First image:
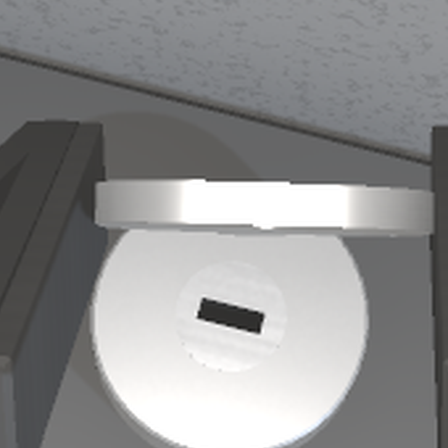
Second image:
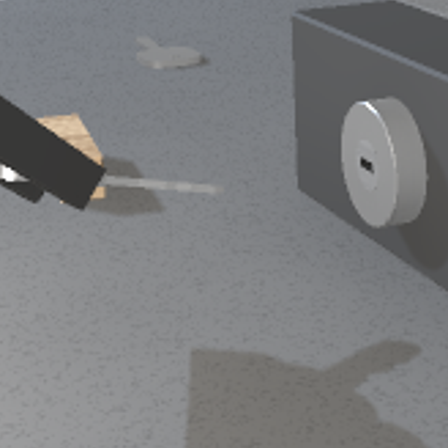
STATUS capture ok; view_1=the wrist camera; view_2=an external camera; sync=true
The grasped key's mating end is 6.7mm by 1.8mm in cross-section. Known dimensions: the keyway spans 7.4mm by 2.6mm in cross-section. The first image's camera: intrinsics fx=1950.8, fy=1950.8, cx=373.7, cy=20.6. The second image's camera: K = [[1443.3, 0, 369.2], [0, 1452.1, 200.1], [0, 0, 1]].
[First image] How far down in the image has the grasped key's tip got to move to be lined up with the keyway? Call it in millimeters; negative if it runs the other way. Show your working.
Tip at (247, 226), keyway at (230, 316)
Gap along the axis ≈ 38.4 mm
Pushed straight in, it lands at (234, 312)
Its miss has a component of 3.7 px up in the image
Scale that way ≈ 8.71 px/mm
Offset = 3.7 / 8.71 = 0.4 mm
Final answer: 0.4

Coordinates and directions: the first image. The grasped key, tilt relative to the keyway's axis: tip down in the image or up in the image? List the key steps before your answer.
Tip at (247, 226)
50 mm back along its center line: (268, 206)
If it were straight, that would be at (276, 46)
The difference has a component of 154.0 px down in the image
At about 13.49 px/mm, that's 154.0 / 13.49 = 11.4 mm
Its tail end leans asin(11.4 / 50) = 13° that way, so its tip points up in the image
Final answer: Up

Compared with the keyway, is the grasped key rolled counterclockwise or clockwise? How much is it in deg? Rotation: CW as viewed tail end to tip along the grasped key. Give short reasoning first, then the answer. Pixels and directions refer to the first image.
Across its tip, its midline runs from (237, 225) to (258, 226)
Matched to the keyway, that would run from (237, 223) to (258, 228)
So it's rolled about 13° counterclockwise
Final answer: Counterclockwise, 13°
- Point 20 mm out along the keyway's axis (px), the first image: (237, 275)
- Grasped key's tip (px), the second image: (222, 189)
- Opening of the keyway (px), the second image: (367, 165)
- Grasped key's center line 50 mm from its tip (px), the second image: (11, 172)
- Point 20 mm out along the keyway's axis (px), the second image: (293, 176)
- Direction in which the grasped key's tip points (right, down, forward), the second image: [0.90, 0.08, 0.43]
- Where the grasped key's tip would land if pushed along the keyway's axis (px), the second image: (366, 166)
